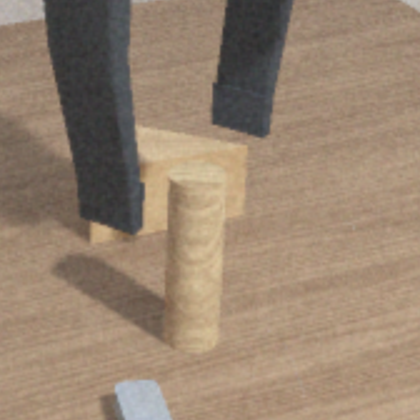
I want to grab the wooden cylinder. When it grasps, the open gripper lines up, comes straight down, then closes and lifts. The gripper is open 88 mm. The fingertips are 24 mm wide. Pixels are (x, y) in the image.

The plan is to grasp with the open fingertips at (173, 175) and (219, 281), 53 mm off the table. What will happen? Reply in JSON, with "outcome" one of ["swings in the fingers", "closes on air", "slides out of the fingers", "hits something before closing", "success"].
{"outcome": "success"}
